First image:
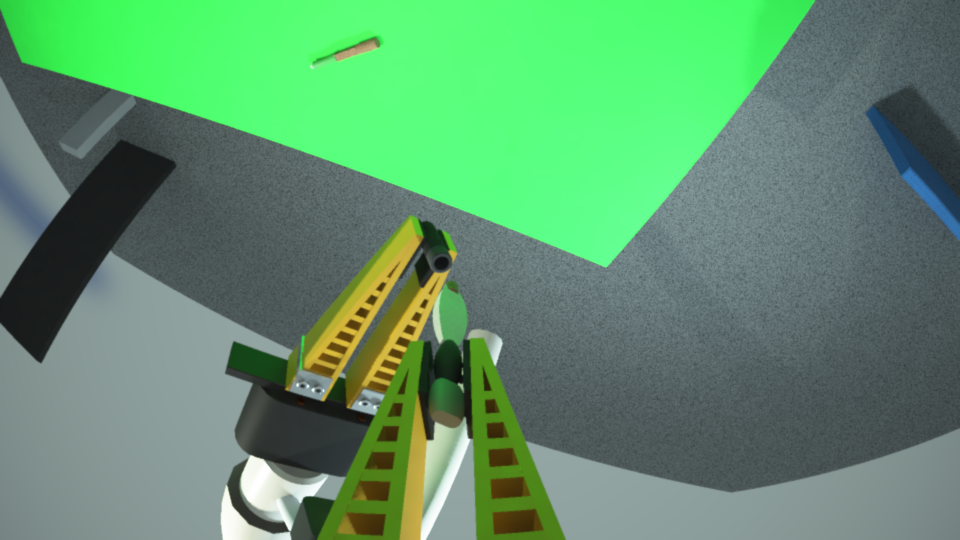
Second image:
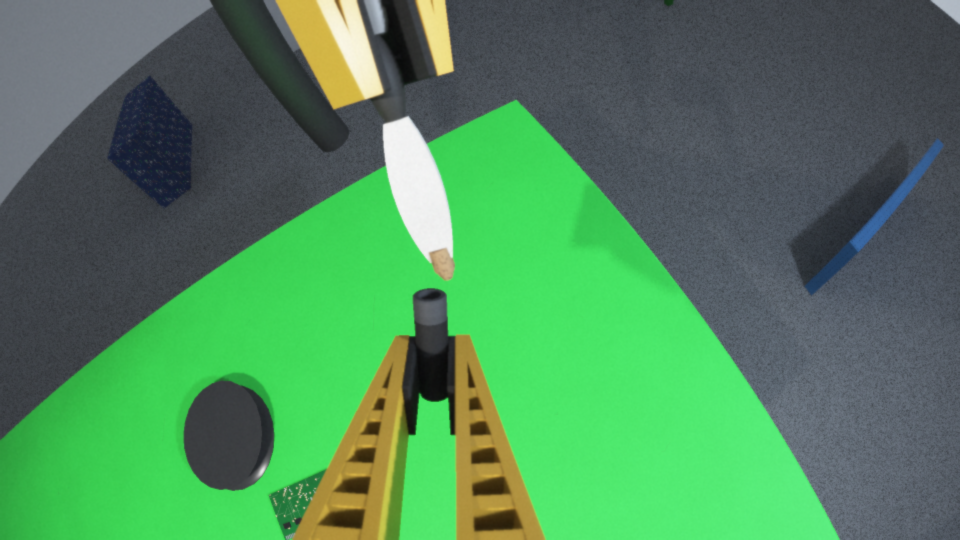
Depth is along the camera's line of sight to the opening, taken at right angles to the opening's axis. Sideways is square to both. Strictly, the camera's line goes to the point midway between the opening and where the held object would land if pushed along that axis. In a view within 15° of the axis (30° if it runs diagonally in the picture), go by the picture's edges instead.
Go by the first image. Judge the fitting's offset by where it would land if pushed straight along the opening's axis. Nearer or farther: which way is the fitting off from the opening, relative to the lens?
Farther
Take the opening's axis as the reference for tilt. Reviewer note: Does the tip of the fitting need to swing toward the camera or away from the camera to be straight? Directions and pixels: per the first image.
The tip needs to swing 9° toward the camera.
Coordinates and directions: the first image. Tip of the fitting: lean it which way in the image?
Left
